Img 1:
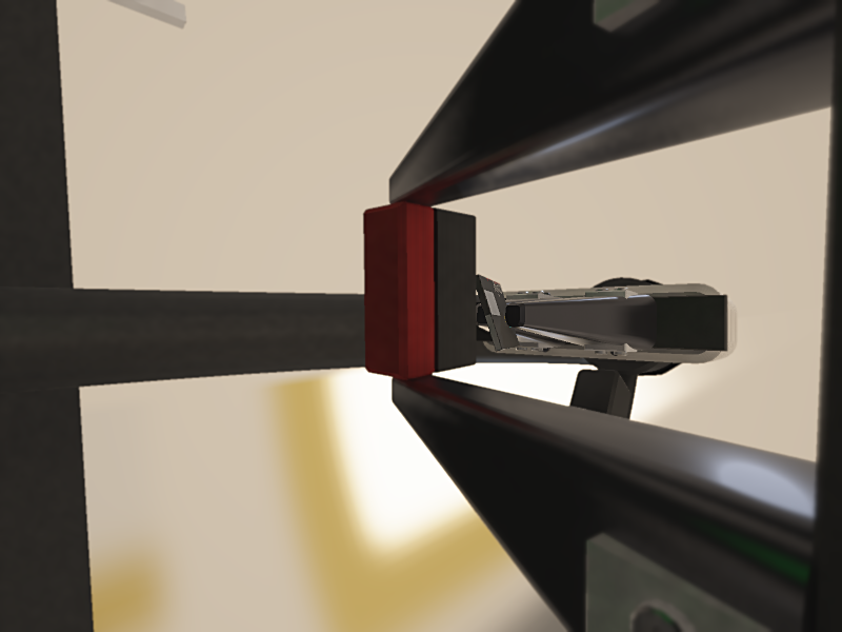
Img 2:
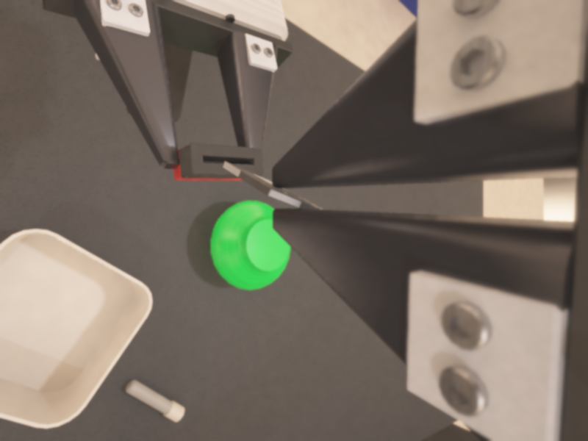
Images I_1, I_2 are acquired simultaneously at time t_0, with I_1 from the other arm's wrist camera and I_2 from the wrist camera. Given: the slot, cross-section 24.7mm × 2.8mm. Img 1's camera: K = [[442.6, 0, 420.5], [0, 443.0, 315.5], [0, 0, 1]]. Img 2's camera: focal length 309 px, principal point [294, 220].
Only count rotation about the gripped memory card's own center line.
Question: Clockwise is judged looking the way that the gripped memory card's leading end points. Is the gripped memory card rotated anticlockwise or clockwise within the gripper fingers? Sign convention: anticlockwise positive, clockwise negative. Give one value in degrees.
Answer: -18
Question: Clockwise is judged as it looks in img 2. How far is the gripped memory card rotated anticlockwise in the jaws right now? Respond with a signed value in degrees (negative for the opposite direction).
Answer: -18
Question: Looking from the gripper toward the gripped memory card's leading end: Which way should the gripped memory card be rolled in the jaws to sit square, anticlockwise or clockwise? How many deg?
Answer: anticlockwise, 18 degrees
